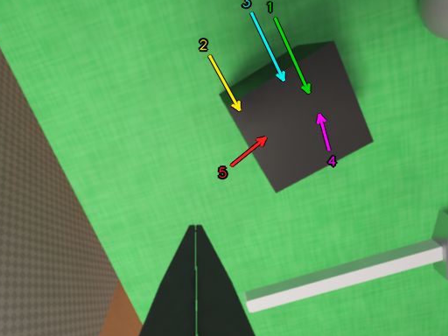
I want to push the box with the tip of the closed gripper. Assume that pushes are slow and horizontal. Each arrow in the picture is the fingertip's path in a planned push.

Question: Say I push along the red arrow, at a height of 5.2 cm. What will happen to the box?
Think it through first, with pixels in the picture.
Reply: The push goes from [231, 165] to [265, 138].
In the picture, it goes mostly right.
The center of mass is at [287, 115]. Projected to the push's height, it's at [292, 118].
The push's line passes through the center of mass.
Pushing right, through the center of mass, slides it with almost no turn.
Answer: It slides along with almost no turn.
